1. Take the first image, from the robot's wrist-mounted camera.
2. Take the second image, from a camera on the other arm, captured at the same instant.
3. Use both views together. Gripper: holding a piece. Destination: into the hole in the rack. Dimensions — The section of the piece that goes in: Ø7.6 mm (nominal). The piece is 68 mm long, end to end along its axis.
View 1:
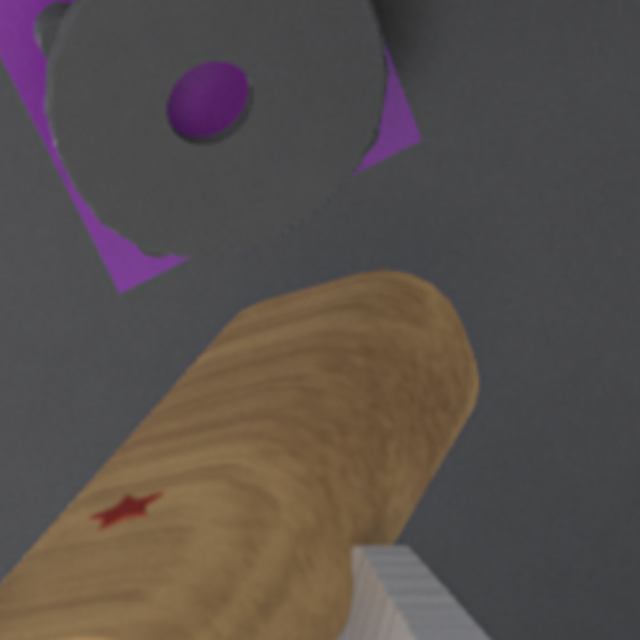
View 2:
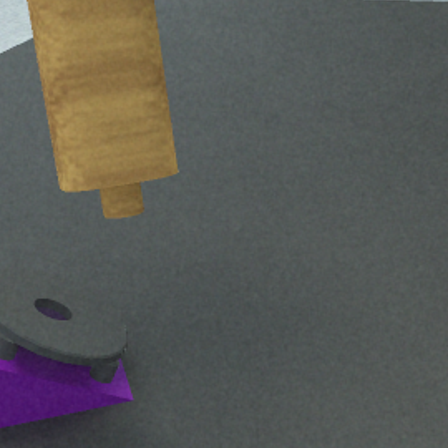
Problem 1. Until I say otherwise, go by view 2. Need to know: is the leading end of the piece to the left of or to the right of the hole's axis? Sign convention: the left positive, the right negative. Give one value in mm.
-6
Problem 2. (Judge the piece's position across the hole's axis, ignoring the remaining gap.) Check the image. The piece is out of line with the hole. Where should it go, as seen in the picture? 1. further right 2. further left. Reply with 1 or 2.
2
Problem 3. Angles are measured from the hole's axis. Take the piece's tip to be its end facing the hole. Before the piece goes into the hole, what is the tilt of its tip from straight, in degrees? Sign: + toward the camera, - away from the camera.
+8.6°
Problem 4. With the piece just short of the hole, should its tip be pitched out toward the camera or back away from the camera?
Back away from the camera
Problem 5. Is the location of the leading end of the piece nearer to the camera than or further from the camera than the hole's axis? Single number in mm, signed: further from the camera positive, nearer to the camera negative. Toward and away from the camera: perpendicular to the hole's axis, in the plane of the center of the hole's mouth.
-13
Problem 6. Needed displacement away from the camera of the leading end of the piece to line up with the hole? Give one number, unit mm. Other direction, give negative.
13
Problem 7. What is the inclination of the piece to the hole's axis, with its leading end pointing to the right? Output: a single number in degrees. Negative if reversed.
31.4
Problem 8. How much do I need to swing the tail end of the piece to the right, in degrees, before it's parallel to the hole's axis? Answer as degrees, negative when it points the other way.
31.4
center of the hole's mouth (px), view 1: (210, 103)
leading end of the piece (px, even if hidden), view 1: (363, 344)
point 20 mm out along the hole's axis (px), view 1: (261, 182)
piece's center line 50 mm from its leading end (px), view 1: (162, 620)
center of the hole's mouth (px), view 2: (53, 309)
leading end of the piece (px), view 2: (124, 214)
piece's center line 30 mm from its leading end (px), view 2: (98, 48)
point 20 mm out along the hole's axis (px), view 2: (87, 226)
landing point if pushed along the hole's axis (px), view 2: (68, 345)
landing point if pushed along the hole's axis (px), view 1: (275, 210)
